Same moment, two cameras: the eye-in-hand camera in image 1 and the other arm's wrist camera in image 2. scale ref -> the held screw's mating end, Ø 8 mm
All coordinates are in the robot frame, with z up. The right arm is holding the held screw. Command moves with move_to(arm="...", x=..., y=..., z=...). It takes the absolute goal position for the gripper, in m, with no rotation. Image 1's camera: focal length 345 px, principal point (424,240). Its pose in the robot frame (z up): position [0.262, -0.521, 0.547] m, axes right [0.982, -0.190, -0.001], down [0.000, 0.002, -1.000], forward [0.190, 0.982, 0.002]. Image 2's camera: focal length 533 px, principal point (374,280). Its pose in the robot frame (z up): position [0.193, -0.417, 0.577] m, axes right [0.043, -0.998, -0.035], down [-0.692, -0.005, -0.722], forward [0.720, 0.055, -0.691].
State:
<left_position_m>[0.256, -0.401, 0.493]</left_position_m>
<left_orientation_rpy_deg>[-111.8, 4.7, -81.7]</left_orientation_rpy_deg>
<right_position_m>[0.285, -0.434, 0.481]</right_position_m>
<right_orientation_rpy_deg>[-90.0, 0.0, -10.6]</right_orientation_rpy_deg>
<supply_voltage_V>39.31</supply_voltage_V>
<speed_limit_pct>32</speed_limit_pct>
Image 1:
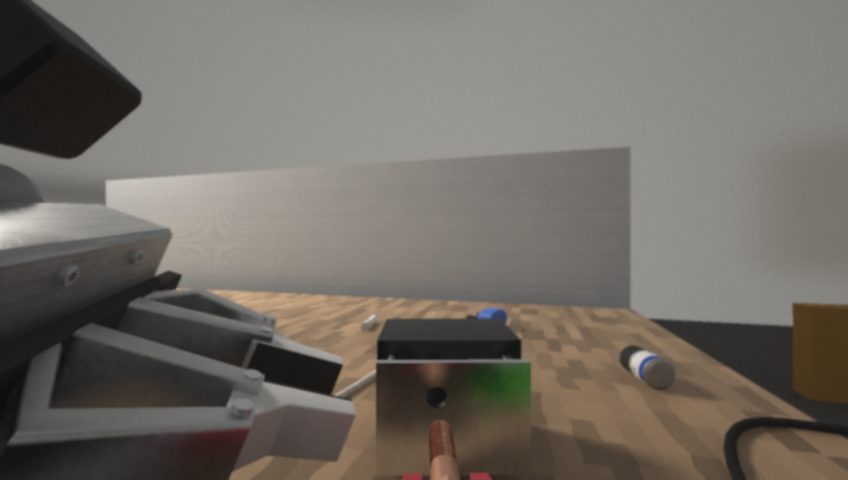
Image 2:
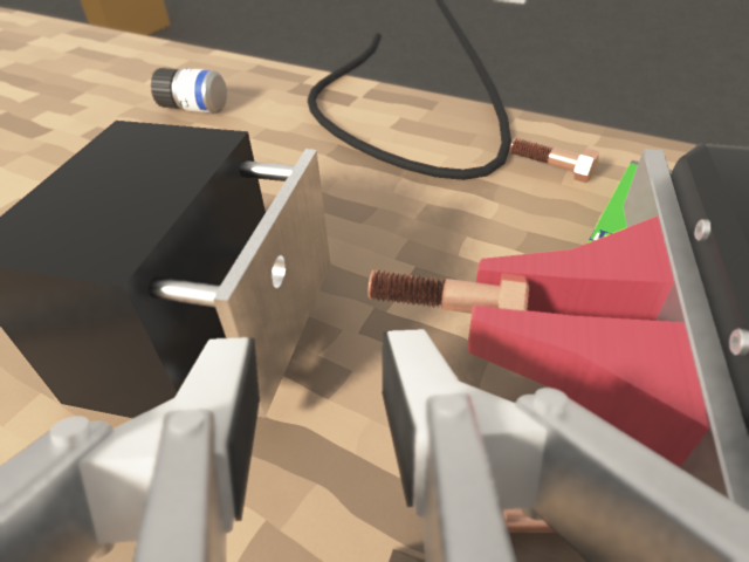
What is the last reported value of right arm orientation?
[-90.0, 0.0, -10.6]

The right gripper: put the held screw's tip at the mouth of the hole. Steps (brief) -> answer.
Now at [0.285, -0.434, 0.481]
Move by [0.005, 0.025, 0.000]
x: 0.285 + 0.005 = 0.290
y: -0.434 + 0.025 = -0.409
z: 0.481 + 0.000 = 0.481
Answer: move_to(arm="right", x=0.290, y=-0.409, z=0.481)
